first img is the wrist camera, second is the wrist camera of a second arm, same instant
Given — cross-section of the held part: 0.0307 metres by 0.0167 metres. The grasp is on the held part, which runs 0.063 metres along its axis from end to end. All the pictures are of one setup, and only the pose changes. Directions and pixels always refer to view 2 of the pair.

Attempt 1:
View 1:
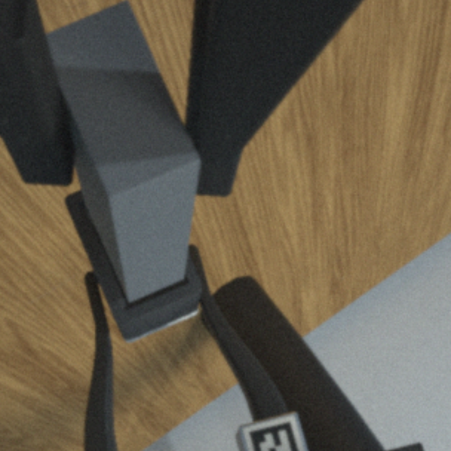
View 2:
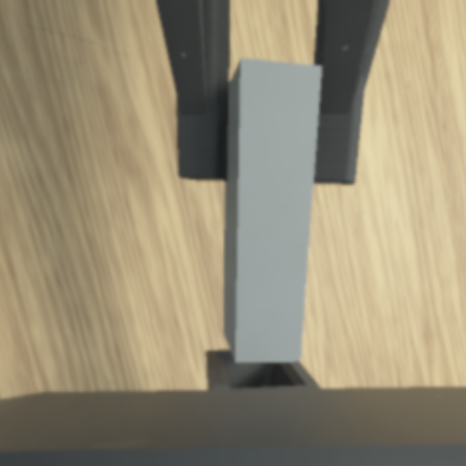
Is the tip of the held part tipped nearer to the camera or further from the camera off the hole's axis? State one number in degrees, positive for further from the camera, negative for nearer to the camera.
0
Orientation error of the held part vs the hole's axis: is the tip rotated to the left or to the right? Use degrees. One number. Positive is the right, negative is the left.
-2
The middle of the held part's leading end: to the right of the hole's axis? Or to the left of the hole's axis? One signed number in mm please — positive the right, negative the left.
0.5
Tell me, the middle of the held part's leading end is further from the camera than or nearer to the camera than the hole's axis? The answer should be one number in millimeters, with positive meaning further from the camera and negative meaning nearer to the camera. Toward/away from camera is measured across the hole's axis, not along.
-2.3
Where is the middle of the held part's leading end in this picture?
(258, 346)
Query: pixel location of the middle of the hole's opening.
(256, 367)

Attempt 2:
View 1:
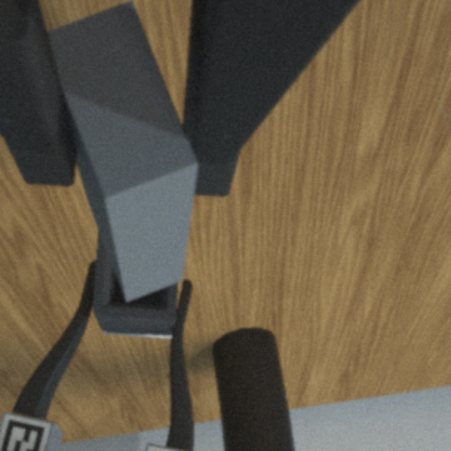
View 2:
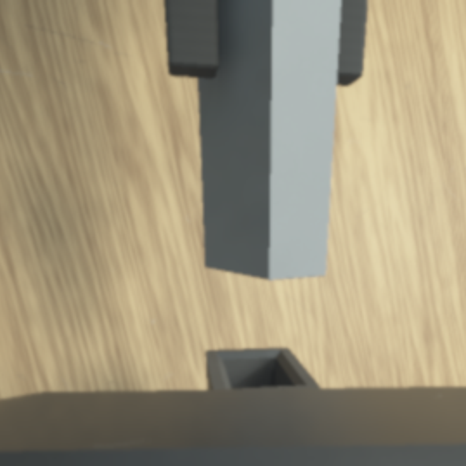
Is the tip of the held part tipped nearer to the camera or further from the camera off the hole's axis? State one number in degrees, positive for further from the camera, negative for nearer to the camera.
0
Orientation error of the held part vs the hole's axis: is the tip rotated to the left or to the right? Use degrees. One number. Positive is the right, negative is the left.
0
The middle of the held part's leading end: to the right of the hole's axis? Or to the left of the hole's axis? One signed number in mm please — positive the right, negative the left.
1.3
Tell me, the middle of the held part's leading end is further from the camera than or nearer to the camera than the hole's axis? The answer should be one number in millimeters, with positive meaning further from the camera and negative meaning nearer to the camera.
-5.6
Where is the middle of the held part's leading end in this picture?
(261, 271)
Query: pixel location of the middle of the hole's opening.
(256, 367)

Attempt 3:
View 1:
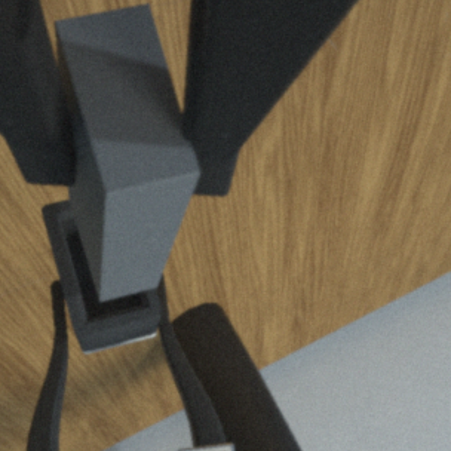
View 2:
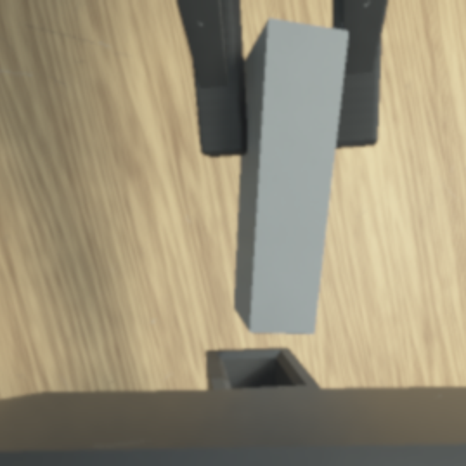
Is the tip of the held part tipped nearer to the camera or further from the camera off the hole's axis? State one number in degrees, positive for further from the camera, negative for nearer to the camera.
0
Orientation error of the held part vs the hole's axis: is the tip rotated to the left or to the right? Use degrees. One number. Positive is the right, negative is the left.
-4
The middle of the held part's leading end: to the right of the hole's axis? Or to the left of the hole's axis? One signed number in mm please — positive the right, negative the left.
3.8
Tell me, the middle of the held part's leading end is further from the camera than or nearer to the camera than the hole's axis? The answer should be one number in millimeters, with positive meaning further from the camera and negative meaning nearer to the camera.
0.0
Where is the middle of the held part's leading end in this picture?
(270, 320)
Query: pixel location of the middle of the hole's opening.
(256, 367)
